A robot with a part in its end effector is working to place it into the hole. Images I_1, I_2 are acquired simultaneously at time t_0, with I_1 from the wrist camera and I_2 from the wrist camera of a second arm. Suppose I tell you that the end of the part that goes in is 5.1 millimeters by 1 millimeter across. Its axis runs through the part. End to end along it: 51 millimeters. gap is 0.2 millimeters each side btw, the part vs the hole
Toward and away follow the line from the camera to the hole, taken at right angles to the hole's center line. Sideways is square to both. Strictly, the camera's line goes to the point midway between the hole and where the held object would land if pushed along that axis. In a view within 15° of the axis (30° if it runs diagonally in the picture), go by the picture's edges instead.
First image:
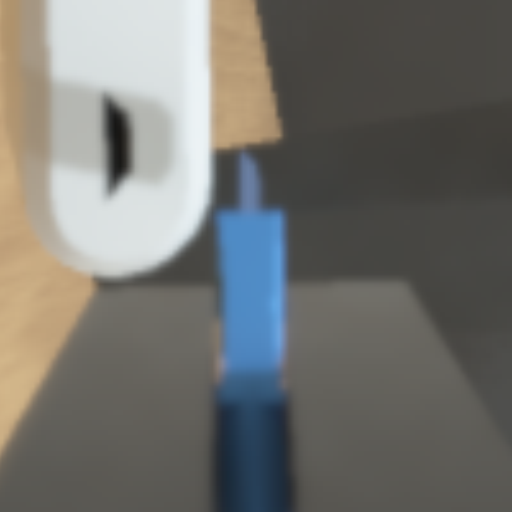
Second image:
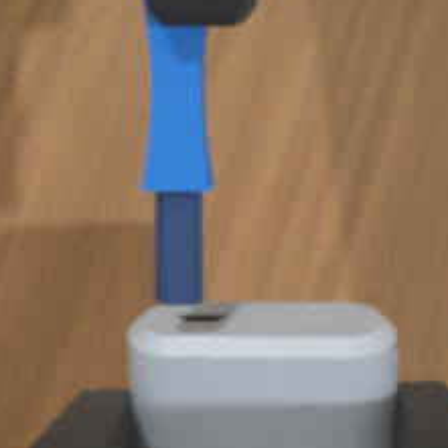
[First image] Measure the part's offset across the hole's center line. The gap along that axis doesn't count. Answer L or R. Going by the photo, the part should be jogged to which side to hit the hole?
L
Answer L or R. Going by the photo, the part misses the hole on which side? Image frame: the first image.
R
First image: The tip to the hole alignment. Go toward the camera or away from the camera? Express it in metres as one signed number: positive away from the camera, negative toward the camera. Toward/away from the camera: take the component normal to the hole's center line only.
-0.004
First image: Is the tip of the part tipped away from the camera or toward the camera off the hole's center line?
away
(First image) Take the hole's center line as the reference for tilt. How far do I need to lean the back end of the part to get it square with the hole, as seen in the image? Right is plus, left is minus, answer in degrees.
9°
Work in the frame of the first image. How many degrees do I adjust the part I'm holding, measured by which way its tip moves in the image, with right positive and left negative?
-9°
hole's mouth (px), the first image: (117, 145)
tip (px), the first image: (248, 192)
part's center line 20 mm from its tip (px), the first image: (251, 347)
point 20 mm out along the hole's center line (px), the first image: (168, 288)
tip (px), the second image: (178, 303)
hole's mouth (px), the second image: (201, 317)
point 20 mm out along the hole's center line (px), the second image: (195, 146)
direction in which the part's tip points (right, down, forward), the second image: [0.01, 1.00, -0.03]
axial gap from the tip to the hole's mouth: 0.005 m
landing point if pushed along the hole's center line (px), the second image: (180, 348)
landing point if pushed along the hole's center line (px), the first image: (233, 159)
